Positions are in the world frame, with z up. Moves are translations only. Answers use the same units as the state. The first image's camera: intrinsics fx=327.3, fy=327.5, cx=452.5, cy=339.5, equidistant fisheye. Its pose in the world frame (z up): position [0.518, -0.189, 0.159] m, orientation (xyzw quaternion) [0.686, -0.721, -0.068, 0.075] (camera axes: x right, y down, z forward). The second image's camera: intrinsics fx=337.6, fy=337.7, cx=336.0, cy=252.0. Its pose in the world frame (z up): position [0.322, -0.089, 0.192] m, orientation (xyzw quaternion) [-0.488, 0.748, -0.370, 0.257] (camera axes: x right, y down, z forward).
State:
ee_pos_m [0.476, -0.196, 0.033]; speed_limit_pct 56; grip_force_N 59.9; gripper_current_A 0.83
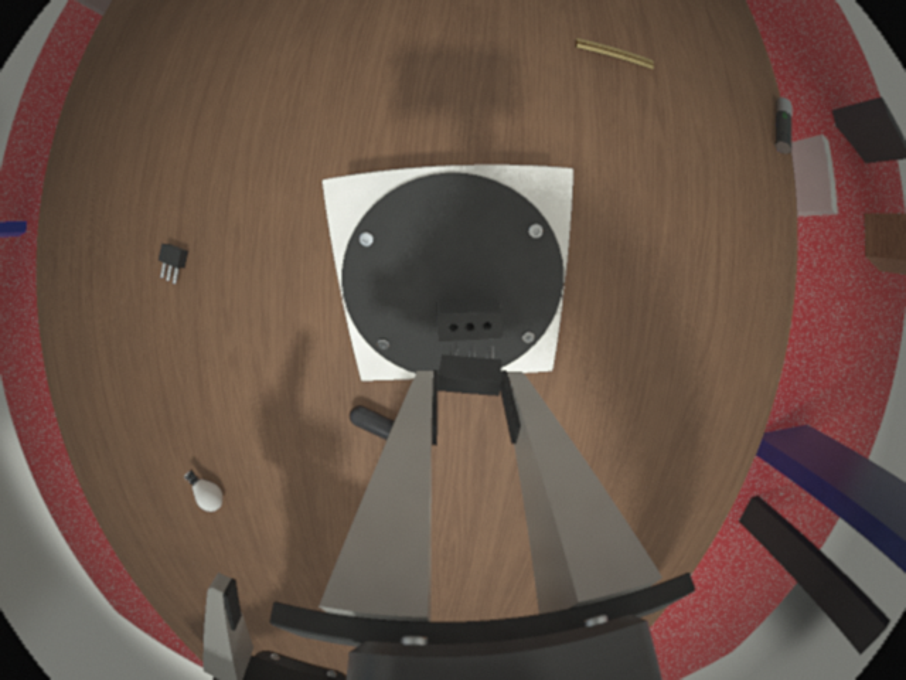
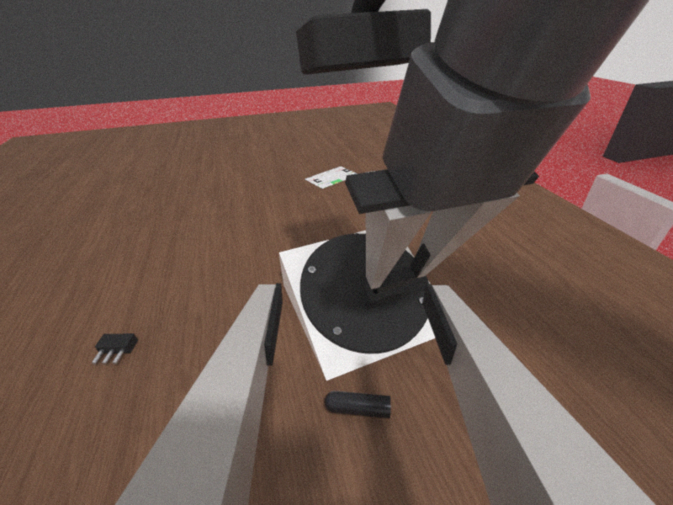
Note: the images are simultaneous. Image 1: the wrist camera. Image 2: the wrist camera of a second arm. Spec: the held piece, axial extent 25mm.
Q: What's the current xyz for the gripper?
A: [0.476, -0.196, 0.033]
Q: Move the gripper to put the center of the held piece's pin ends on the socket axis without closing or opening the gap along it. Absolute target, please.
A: [0.481, -0.196, 0.035]
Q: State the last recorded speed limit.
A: 56%
